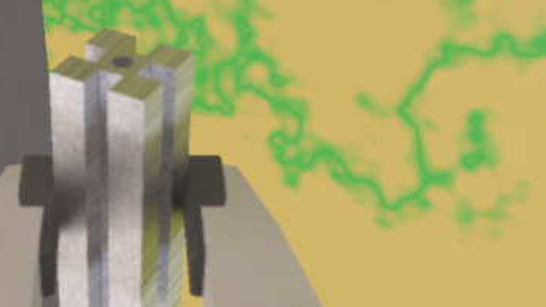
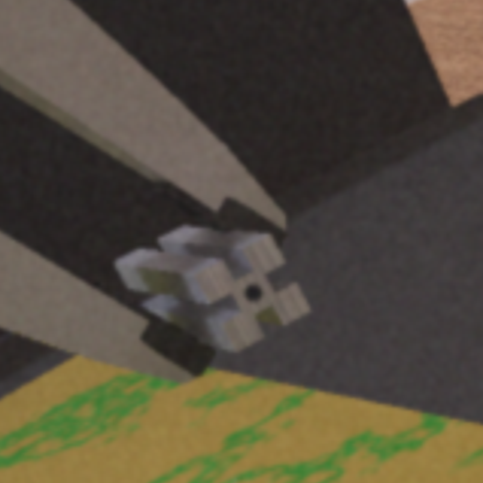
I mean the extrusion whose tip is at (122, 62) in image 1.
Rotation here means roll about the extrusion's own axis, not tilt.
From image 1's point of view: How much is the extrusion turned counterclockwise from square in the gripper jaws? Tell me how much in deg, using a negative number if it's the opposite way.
-30
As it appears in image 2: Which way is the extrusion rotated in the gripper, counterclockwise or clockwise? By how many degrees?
clockwise, 30°
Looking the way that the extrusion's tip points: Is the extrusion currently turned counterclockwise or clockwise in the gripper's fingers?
counterclockwise
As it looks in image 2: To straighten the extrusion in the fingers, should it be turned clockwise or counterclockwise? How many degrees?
counterclockwise, 30°
